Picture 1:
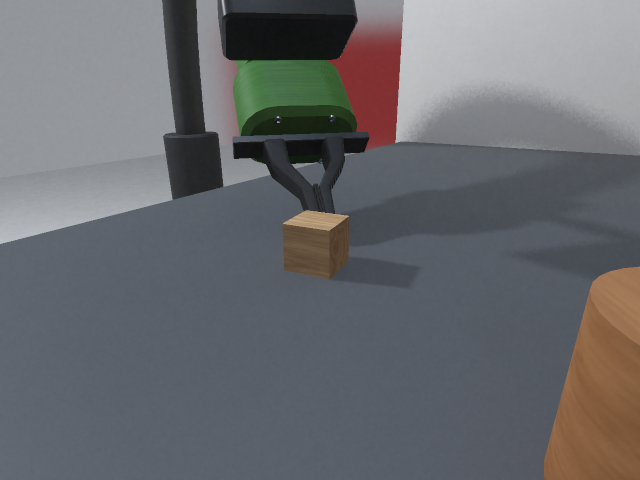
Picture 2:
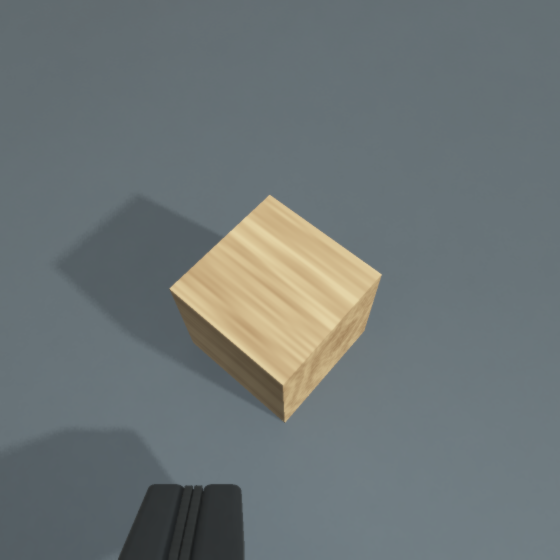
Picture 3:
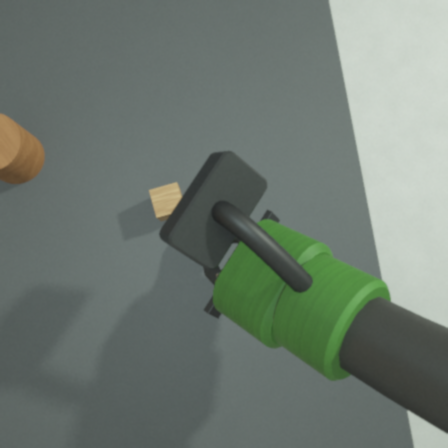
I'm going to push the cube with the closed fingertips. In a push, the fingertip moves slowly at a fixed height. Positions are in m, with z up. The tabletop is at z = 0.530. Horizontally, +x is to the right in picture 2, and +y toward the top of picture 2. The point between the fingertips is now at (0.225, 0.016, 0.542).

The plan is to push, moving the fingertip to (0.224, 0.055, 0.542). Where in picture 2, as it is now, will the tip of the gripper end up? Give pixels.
(207, 289)

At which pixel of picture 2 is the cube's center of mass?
(277, 312)

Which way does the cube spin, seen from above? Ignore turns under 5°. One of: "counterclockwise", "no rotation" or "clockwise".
clockwise
